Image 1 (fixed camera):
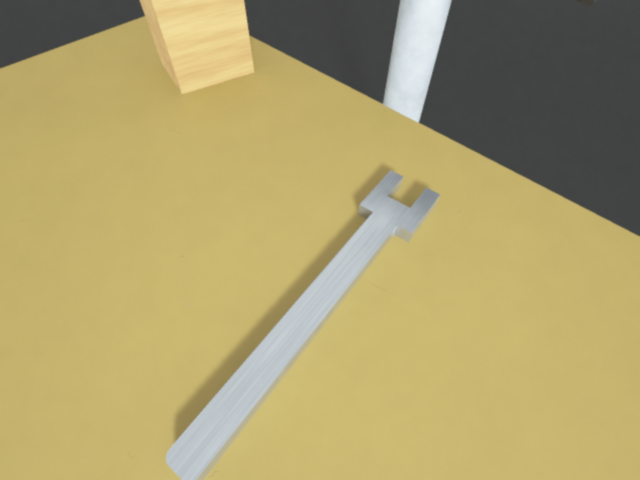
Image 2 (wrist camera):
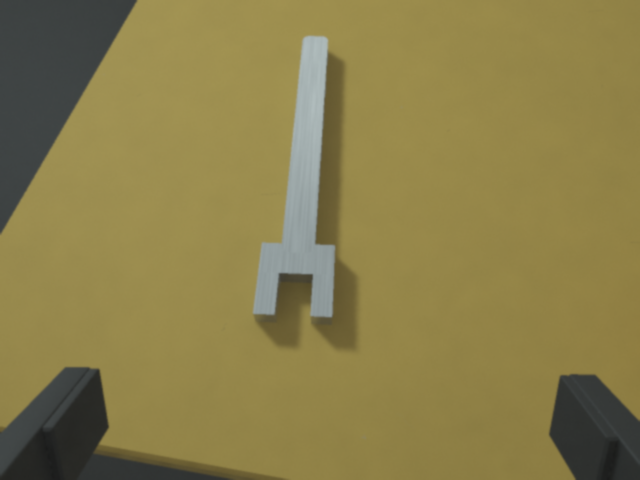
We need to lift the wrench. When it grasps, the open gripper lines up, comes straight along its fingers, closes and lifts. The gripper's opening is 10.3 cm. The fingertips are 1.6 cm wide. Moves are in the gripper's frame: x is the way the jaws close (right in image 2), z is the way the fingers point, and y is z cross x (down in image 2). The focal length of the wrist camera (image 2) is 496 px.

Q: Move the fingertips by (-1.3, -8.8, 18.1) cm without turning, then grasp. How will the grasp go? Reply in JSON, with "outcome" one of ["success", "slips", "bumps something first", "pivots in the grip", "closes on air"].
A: {"outcome": "closes on air"}

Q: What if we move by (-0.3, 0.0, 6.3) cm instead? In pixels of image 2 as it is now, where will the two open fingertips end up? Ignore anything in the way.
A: (173, 285) and (466, 288)

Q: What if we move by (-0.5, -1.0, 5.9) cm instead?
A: (162, 264) and (468, 267)

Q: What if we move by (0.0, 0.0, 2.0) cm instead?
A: (136, 352) and (522, 357)

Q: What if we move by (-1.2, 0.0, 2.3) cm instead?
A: (96, 345) and (471, 350)

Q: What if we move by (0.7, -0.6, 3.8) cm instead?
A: (180, 301) and (526, 306)
